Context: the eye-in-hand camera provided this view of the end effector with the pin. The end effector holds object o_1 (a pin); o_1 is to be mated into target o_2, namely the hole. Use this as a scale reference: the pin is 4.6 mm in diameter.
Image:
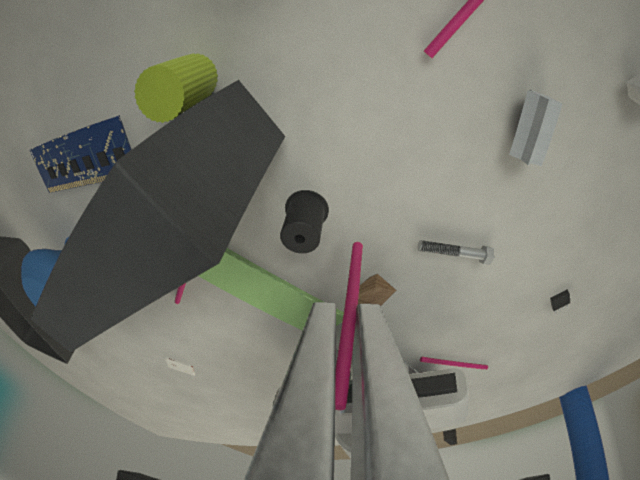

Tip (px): (357, 245)
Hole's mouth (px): (299, 239)
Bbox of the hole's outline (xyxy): [294, 234, 305, 243]
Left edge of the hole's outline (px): (294, 238)
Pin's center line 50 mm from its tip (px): (346, 346)
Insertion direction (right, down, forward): [0.10, -0.63, 0.77]
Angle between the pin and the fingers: 10°
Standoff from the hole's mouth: 0.0003 m
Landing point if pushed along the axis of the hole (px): (357, 245)

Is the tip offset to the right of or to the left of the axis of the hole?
Right
